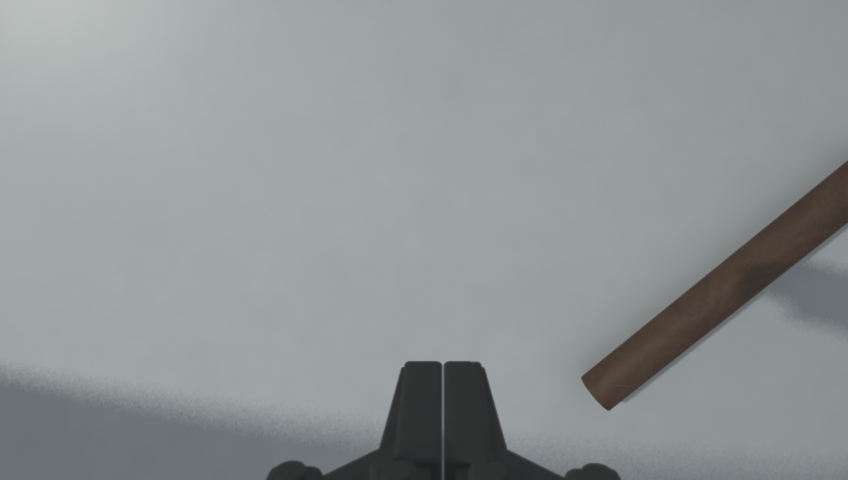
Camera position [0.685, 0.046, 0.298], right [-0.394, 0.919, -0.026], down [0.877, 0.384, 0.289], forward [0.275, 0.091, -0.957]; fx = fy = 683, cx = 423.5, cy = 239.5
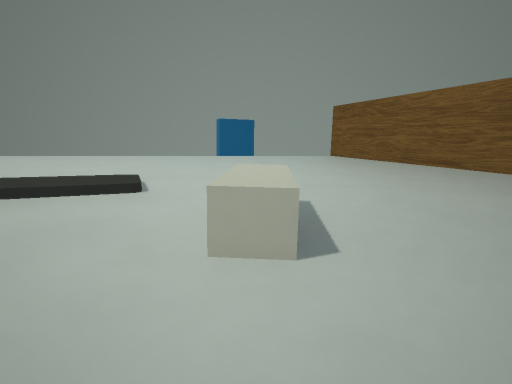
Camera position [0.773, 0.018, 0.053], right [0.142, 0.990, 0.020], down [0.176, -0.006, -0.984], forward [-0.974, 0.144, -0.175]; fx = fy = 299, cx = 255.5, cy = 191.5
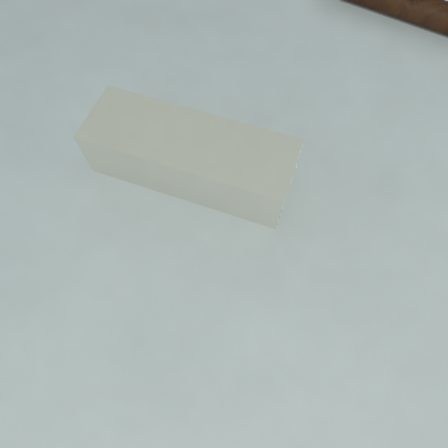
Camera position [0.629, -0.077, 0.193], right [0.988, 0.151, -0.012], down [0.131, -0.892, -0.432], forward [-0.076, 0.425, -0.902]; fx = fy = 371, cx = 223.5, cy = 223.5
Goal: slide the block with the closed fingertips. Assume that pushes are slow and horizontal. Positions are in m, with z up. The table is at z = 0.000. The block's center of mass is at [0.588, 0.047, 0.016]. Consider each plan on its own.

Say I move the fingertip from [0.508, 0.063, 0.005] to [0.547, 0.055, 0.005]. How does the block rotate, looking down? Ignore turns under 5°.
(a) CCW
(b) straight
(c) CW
b

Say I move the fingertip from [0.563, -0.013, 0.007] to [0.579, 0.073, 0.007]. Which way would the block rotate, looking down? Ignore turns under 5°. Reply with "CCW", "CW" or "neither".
CW

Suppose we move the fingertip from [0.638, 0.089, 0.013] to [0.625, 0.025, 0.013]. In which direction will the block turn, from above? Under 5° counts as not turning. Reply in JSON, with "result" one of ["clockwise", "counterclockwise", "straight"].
{"result": "clockwise"}

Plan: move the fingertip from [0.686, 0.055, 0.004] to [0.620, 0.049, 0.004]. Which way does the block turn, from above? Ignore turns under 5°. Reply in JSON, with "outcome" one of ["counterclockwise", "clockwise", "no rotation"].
{"outcome": "no rotation"}

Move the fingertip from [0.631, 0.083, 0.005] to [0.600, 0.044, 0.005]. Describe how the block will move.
It slides, and turns clockwise by about 30° (seen from above).

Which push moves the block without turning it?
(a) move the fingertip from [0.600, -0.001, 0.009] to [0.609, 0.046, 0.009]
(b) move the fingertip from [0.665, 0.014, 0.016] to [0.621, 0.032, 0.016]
(b)

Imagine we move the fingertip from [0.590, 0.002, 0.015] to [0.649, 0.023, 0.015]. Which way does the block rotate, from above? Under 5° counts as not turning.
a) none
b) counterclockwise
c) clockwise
b

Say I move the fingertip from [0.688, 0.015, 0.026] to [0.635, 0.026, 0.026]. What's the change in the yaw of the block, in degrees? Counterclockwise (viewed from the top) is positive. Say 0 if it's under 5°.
0
